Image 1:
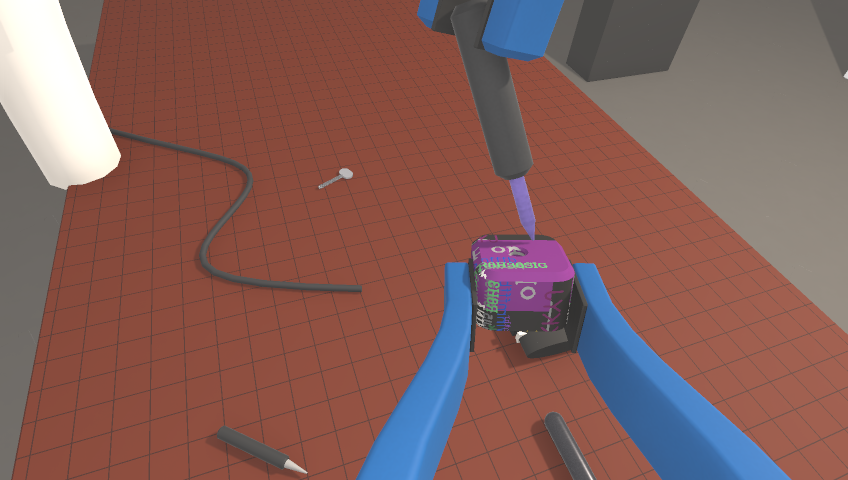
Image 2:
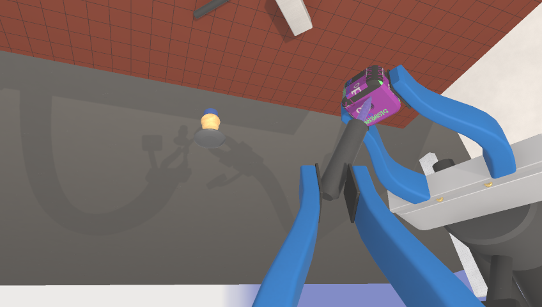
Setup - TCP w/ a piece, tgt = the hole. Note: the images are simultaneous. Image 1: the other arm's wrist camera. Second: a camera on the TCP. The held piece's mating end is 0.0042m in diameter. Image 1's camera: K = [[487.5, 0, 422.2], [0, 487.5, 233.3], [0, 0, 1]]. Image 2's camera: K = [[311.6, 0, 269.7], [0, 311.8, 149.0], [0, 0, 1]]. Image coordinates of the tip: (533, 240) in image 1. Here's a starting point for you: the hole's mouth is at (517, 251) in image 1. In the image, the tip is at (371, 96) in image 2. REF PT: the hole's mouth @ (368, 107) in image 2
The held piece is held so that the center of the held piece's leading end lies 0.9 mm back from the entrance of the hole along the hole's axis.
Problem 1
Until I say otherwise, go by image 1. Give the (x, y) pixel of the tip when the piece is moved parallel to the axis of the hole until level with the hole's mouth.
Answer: (532, 242)

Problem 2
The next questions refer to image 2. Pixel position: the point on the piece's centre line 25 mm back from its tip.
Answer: (356, 129)

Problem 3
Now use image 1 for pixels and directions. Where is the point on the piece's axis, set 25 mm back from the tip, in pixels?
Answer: (511, 160)

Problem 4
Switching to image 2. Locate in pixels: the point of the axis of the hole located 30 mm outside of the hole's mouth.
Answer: (367, 142)

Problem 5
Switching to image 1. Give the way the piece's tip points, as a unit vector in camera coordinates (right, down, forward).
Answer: [0.32, 0.87, 0.37]

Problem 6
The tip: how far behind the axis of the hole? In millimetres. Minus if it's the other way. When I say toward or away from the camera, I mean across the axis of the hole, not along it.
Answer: 6.5

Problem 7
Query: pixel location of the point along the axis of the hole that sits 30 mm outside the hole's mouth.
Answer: (526, 147)

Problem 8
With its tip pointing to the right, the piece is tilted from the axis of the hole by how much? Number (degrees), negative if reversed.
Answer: 18

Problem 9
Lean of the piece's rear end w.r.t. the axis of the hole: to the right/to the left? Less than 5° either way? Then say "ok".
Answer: left

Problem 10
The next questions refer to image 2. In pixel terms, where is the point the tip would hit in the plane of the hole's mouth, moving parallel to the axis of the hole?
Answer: (371, 95)

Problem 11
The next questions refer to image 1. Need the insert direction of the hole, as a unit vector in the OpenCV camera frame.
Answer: [0.00, 0.90, 0.43]

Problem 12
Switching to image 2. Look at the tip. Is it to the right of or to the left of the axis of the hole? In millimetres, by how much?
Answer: 1.1 mm right
